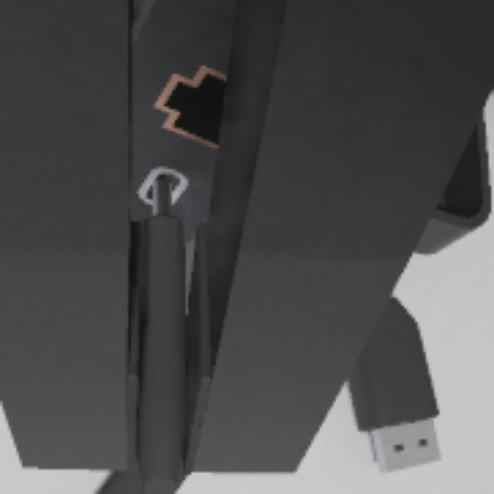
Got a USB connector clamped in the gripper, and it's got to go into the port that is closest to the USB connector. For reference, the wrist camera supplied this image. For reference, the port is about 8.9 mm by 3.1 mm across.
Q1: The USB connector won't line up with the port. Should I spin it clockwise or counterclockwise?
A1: Spin it 17.1° clockwise.

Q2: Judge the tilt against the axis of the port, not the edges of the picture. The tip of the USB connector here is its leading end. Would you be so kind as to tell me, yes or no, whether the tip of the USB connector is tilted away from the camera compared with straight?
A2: Yes

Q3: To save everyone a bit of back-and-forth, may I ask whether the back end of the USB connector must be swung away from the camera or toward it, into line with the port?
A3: Away

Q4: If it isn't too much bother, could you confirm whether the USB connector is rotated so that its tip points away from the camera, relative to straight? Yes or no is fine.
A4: Yes

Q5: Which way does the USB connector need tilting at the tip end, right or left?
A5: Right

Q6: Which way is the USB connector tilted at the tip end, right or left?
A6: Left
